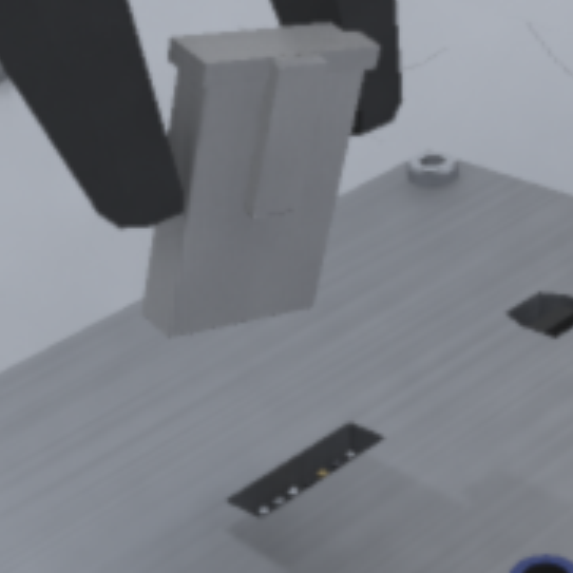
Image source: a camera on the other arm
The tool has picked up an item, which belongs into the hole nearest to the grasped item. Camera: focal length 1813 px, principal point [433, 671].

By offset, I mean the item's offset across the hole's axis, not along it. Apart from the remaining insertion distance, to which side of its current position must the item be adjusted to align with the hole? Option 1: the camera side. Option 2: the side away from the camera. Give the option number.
1
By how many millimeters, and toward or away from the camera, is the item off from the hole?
6.6 mm away from the camera.
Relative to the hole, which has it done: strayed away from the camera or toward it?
away
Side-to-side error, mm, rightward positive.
-5.7 mm
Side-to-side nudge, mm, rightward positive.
5.7 mm
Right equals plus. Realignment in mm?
5.7 mm
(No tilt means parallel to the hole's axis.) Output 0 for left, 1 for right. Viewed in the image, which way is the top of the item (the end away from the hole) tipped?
1
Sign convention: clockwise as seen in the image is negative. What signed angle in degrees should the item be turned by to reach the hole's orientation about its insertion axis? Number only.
8
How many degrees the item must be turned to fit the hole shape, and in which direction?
8° counterclockwise
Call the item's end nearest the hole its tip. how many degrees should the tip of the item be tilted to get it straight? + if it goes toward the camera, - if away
+2°
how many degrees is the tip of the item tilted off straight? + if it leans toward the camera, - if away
-2°
